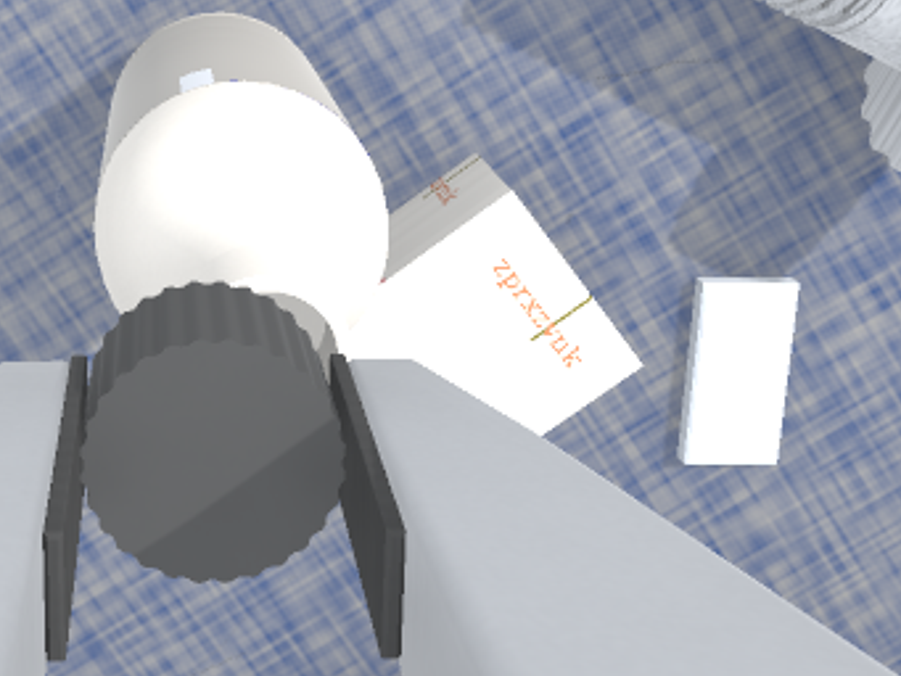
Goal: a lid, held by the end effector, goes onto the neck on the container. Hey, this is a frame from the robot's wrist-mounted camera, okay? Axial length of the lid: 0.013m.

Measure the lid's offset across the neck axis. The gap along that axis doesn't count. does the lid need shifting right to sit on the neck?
yes
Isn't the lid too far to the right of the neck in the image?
No
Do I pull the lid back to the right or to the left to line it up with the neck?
right
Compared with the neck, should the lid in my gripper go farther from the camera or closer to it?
It should go farther from the camera.
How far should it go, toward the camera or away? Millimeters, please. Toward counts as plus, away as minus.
-1.3 mm
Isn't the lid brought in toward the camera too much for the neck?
Yes
